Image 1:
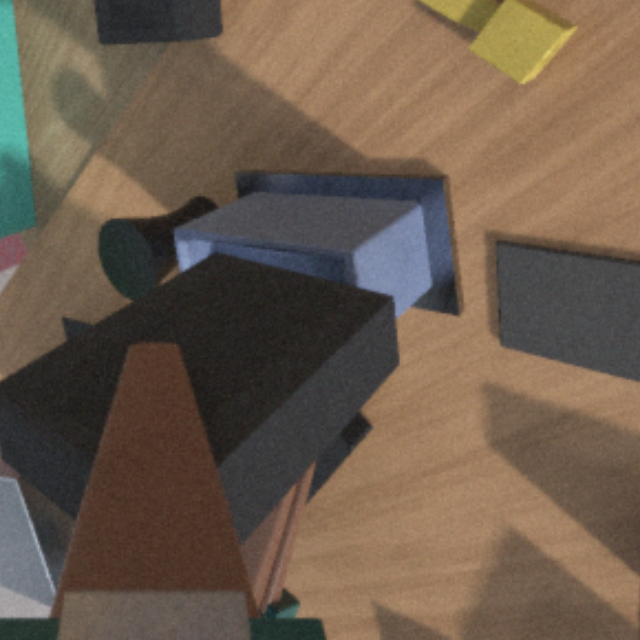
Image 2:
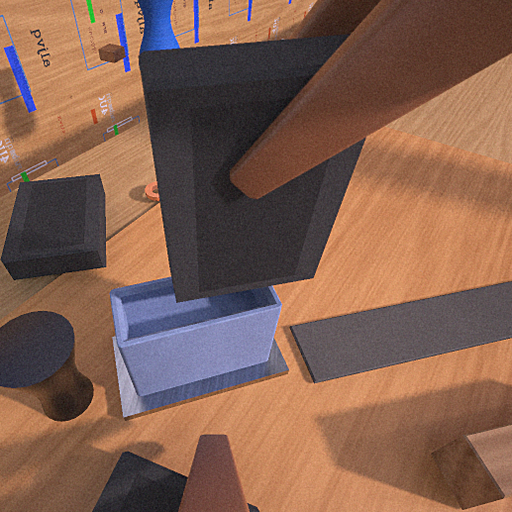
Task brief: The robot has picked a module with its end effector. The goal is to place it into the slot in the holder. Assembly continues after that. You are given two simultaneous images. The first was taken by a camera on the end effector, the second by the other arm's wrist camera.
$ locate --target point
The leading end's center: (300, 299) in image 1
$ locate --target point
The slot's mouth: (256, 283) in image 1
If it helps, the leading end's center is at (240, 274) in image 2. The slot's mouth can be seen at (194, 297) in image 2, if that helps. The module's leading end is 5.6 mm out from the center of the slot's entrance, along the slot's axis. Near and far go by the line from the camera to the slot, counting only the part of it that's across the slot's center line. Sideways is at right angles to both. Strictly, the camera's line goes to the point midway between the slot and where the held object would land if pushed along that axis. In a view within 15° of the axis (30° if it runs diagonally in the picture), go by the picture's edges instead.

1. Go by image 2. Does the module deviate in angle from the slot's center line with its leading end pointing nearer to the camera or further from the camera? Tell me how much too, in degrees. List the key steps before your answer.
If it were straight, the module would be seen about 42° from end-on
It's seen about 39° from end-on
Its rear end leans 42 - 39 = 3° nearer to the camera, so its leading end points further from the camera
So: Further, 3°
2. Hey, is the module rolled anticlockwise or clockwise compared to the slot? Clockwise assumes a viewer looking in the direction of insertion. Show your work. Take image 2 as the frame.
Across its leading end, its midline runs from (176, 286) to (301, 264)
Matched to the slot, that would run from (177, 289) to (299, 261)
So it's rolled about 4° clockwise
So: Clockwise
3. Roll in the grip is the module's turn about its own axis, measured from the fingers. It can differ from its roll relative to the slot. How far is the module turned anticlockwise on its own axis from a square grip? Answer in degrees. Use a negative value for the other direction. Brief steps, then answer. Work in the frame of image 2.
Across its leading end, its midline runs from (176, 286) to (301, 264)
Square in the fingers, that would run from (175, 277) to (304, 272)
So it's rolled about 9° anticlockwise
So: 9
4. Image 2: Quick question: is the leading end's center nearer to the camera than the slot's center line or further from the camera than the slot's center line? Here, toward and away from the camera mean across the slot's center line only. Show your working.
Image 2: leading end at (240, 274), slot at (194, 297)
Image 1: leading end at (300, 299), slot at (256, 283)
Let g be the gap along the axis, d the offset away from image 2's camera, and s the offset to the right in image 2
s ≈ 15.9 mm
In image 2 it looks 7.0 mm out along the axis: 0.61 g + 0.79 d - 0.08 s = 7.0
In image 1 it looks -6.8 mm out along the axis: 0.7 g - 0.55 d - 0.45 s = -6.8
Solving: g = 5.4 mm, d = 6.3 mm
So: Further
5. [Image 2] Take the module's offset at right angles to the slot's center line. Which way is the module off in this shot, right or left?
It's off to the right.
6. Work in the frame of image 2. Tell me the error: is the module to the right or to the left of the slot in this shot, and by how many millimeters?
To the right, 15.9 millimeters
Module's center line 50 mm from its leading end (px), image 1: (150, 418)
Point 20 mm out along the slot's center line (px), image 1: (207, 314)
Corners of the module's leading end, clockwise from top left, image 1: (223, 255), (391, 297), (396, 354), (229, 300)
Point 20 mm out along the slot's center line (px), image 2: (192, 258)
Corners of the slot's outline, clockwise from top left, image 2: (119, 294), (252, 265), (270, 301), (126, 336)
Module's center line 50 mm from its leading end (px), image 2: (254, 144)
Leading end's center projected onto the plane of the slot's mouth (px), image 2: (239, 285)
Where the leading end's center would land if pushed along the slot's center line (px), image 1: (313, 290)
